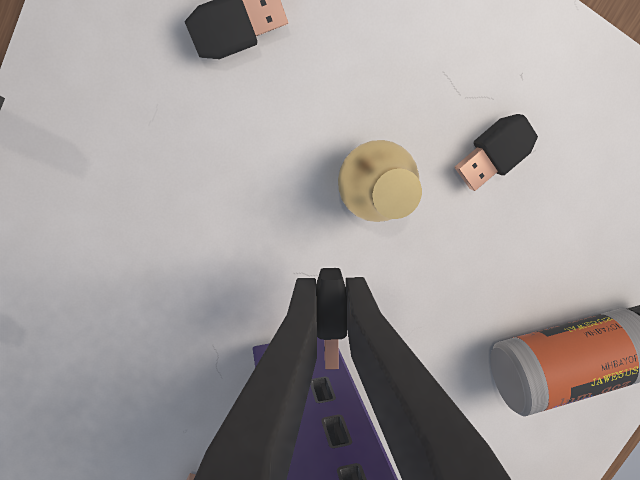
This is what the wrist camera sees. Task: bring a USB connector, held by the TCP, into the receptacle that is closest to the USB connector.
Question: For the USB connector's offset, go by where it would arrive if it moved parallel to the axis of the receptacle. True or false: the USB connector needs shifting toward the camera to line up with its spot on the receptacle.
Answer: True
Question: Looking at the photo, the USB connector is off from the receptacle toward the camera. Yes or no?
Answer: No
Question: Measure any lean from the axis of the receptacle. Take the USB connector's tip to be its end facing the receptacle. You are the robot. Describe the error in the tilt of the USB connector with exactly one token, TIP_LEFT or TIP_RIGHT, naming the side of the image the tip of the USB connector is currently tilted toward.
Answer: TIP_LEFT
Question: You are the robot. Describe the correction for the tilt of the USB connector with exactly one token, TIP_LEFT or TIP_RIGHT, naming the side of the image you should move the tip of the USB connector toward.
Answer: TIP_RIGHT
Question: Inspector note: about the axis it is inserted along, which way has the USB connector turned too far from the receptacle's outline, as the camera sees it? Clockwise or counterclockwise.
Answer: clockwise
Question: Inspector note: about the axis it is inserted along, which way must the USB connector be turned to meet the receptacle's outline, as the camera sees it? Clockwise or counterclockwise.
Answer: counterclockwise
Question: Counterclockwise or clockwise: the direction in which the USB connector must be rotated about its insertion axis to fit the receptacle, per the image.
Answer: counterclockwise
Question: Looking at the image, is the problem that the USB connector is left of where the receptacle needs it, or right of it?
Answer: It's right of it.
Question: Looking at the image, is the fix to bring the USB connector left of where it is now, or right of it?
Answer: The fix is to bring it left.
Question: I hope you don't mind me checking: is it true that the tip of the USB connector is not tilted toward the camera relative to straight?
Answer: No
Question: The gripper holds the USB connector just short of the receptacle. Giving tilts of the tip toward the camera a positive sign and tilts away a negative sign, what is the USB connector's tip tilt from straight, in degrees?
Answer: +2°
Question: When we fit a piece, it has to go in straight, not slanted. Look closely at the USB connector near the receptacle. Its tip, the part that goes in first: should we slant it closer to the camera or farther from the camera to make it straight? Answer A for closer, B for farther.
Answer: B
